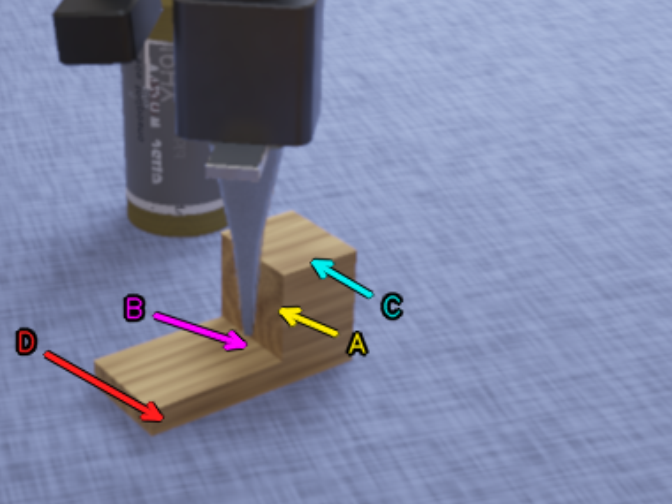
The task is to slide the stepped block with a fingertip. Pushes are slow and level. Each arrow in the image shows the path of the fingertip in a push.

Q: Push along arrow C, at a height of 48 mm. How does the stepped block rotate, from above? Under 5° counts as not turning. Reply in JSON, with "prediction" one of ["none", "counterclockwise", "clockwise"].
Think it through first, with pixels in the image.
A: The push goes from (369, 295) to (314, 262).
In the image, it goes mostly left.
The center of mass is at (259, 318). Projected to the push's height, it's at (259, 274).
The push's line passes above the center of mass.
Pushing left, above the center of mass, turns it counterclockwise.
Answer: {"prediction": "counterclockwise"}
